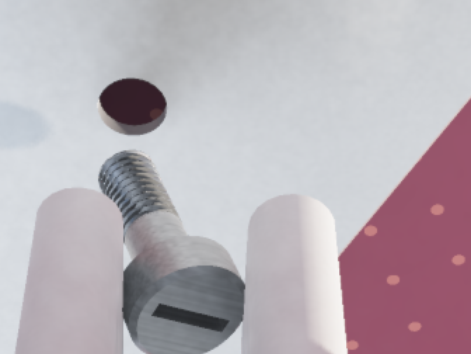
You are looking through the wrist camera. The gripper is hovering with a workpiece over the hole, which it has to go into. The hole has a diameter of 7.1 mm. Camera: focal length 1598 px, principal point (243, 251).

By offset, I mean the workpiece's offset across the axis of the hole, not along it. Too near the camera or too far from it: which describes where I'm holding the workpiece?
Too far from it.
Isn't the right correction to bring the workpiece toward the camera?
Yes
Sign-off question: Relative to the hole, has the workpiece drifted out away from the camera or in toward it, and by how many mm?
Out away from the camera, 3.7 mm
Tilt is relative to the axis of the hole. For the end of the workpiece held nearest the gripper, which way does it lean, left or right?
right
